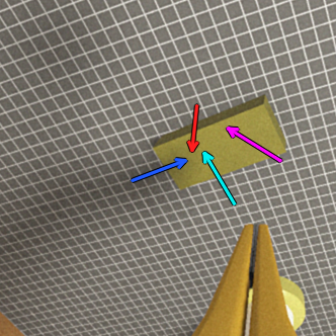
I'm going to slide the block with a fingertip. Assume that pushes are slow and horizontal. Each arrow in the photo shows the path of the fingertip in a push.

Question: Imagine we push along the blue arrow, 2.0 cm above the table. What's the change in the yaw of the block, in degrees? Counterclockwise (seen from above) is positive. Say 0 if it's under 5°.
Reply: 0
